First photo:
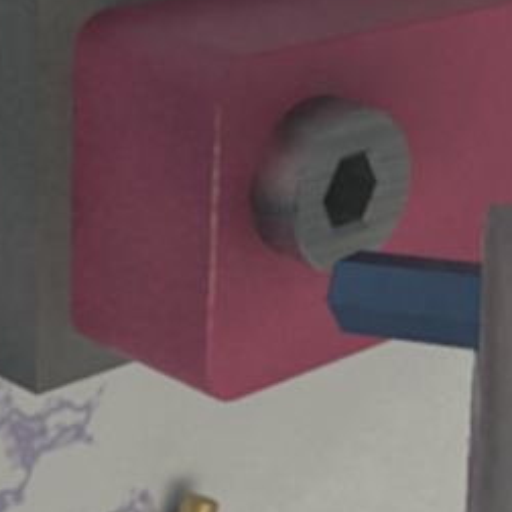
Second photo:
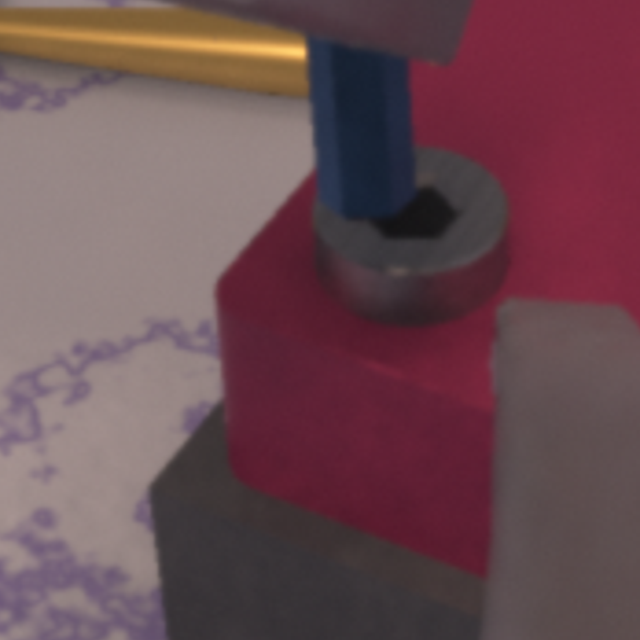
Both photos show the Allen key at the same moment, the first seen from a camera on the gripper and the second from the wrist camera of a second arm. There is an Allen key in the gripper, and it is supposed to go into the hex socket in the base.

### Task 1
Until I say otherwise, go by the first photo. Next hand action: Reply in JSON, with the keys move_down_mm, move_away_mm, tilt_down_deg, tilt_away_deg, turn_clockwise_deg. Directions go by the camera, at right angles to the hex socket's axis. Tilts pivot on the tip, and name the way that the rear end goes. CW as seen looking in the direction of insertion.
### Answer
{"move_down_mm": -9.7, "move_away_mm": 11.2, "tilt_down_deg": 12, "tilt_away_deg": -6, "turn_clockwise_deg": 0}
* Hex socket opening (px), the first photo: (356, 192)
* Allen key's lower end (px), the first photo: (346, 290)
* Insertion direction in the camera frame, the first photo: [-0.77, -0.25, 0.59]
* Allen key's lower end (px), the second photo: (367, 202)
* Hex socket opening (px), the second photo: (411, 205)
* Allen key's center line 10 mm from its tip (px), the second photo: (360, 93)
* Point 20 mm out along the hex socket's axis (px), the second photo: (409, 26)
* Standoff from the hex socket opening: 12.5 mm
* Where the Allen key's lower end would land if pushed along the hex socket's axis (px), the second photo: (370, 311)
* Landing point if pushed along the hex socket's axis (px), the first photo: (257, 254)
